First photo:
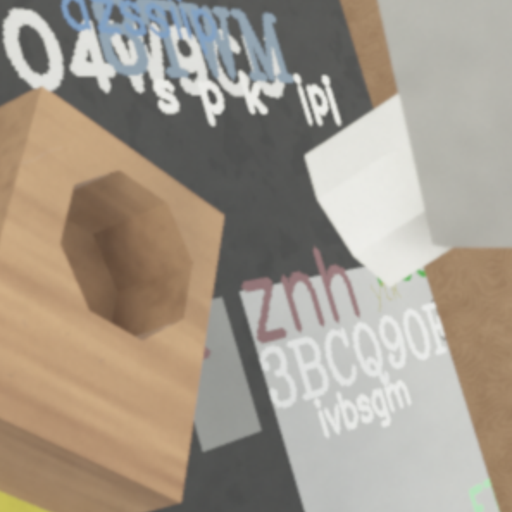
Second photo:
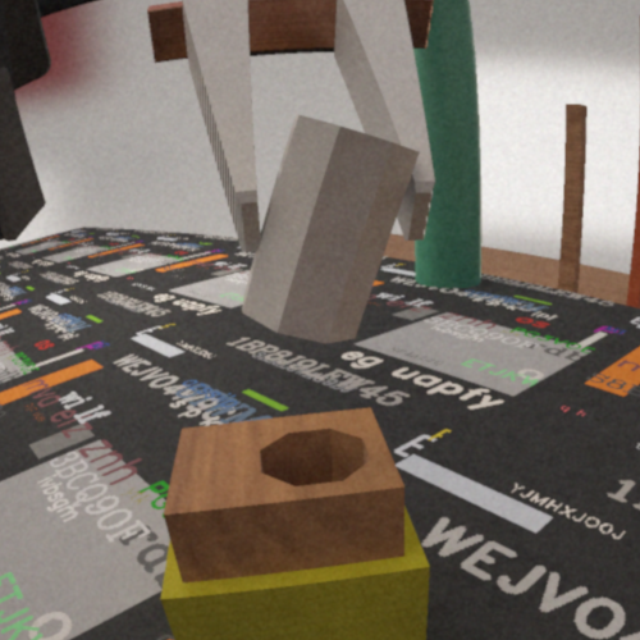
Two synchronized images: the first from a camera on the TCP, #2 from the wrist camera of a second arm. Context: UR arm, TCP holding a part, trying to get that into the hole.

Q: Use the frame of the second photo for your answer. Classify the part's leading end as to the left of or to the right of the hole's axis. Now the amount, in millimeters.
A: Left, 1 mm
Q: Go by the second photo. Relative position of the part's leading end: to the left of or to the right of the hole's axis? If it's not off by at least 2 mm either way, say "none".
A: none
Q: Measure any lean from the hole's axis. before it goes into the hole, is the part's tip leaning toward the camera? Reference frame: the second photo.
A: no
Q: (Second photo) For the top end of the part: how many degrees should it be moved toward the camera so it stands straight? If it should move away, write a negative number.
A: -3.2°
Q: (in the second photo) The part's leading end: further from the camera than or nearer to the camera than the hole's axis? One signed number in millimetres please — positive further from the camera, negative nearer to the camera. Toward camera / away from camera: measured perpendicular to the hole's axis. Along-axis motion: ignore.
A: -9
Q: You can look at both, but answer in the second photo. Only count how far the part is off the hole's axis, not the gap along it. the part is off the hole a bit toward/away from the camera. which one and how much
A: toward, 9 mm
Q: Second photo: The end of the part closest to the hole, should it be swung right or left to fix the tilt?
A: It should be swung right.
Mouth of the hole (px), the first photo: (130, 253)
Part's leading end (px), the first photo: (354, 217)
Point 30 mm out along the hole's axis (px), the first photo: (276, 194)
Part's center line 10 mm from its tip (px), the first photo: (409, 182)
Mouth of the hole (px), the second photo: (313, 455)
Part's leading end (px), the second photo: (298, 317)
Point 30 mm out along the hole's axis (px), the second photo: (304, 337)
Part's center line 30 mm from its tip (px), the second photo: (342, 174)
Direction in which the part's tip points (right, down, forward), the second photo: [-0.31, 0.83, 0.47]
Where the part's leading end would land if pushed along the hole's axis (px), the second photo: (311, 475)
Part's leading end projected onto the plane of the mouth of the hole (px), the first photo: (170, 287)
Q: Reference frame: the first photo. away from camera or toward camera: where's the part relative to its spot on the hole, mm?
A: away from camera, 6 mm
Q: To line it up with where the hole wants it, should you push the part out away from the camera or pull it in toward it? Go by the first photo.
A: Pull in
